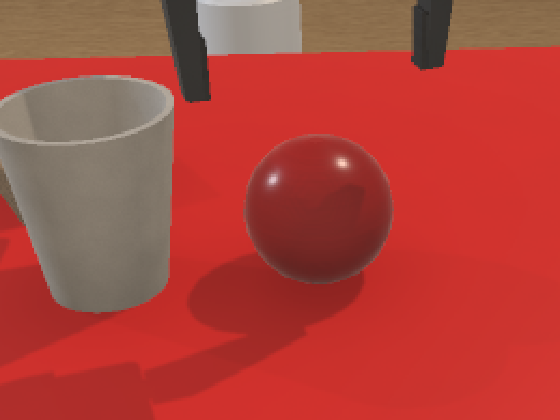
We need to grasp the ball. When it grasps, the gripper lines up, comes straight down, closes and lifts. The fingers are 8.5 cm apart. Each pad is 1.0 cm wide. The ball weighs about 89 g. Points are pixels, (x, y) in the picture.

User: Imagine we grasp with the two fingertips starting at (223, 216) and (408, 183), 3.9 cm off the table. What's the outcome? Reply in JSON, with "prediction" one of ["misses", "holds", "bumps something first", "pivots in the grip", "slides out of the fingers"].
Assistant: {"prediction": "holds"}
